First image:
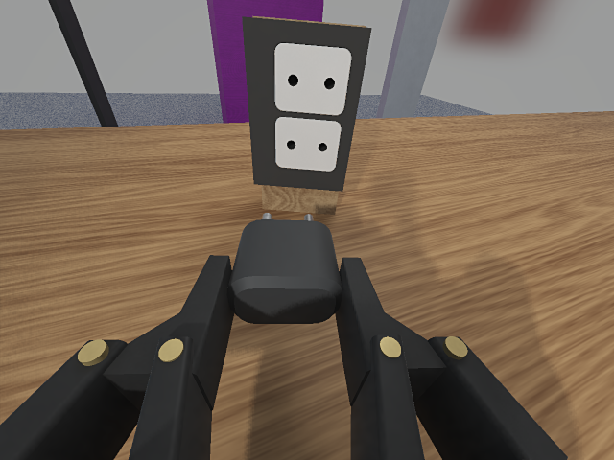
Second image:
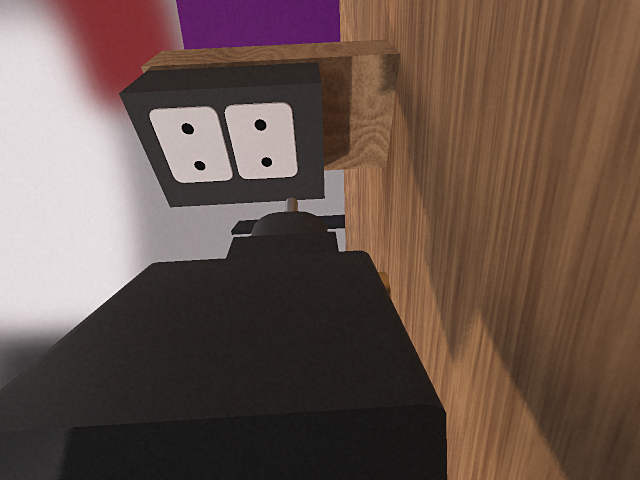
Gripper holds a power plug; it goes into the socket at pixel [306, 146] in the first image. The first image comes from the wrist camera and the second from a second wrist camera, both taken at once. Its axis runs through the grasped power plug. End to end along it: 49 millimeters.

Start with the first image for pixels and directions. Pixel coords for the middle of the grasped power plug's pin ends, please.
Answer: (287, 216)
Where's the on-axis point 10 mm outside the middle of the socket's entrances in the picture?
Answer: (306, 152)
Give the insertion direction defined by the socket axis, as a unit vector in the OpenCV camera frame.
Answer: [0.04, -0.61, 0.79]
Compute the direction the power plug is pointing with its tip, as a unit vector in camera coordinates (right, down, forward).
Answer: [-0.05, -0.62, 0.79]
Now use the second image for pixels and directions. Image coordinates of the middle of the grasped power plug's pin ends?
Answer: (294, 224)
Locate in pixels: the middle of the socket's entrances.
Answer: (263, 144)
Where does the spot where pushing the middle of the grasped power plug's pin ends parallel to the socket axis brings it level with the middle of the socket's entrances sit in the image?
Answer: (295, 153)
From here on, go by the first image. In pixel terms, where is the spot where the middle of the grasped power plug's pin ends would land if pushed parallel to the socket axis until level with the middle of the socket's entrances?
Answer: (296, 168)
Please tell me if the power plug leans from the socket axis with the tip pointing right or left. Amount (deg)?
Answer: left, 5.0°
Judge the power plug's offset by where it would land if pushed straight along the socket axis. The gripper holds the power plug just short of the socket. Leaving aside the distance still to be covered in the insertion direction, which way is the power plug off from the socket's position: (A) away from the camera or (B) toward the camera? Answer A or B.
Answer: A
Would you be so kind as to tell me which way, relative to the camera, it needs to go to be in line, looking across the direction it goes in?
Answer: Toward the camera
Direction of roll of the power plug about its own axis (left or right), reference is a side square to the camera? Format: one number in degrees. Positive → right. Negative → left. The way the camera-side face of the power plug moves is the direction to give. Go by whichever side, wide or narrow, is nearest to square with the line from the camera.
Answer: 0.0
